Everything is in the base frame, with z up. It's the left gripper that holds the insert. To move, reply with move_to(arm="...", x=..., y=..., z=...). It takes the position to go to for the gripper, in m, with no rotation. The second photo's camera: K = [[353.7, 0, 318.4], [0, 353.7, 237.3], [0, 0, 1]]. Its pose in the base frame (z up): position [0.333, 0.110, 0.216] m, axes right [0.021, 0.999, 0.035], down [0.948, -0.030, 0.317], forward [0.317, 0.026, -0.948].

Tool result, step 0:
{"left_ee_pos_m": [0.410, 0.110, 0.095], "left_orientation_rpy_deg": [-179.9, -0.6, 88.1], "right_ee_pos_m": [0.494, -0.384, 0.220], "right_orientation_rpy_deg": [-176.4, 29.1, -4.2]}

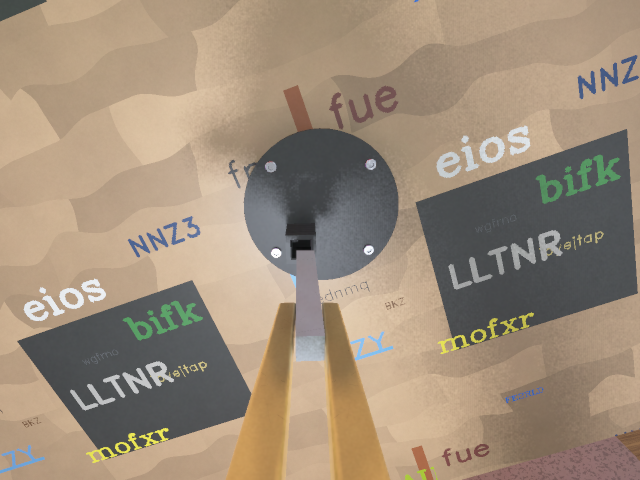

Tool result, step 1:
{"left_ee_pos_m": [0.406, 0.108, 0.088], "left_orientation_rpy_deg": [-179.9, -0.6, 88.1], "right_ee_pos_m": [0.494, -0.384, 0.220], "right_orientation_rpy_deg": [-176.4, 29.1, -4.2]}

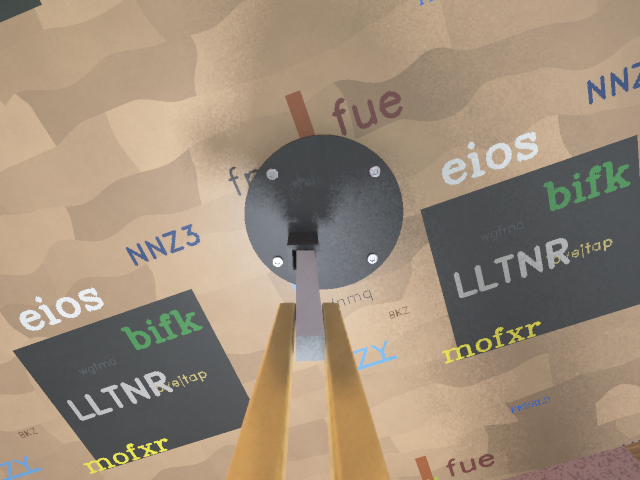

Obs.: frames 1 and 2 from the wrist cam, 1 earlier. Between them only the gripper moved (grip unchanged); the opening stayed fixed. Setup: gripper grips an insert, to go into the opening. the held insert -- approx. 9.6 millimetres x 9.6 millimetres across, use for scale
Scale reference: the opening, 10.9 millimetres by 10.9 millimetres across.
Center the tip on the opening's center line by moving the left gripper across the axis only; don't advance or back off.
move_to(arm="left", x=0.407, y=0.107, z=0.088)
